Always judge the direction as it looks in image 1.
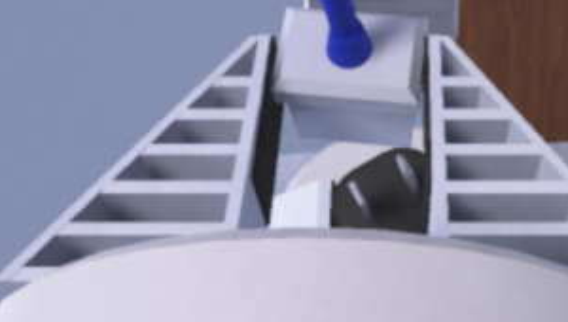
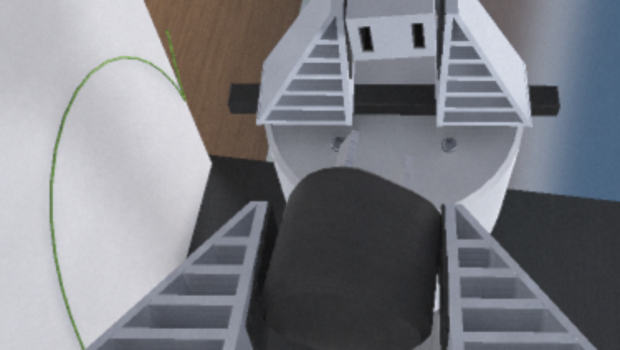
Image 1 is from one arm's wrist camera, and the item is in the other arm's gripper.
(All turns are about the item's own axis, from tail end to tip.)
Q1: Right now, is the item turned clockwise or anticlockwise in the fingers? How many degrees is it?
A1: 30 degrees anticlockwise

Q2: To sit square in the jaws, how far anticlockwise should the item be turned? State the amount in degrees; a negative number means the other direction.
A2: -30
